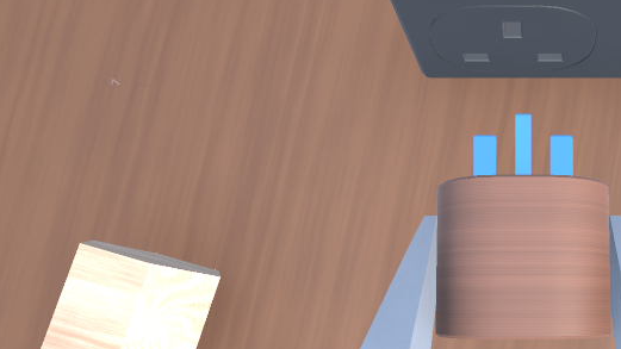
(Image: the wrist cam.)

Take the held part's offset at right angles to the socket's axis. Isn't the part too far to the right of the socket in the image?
Yes
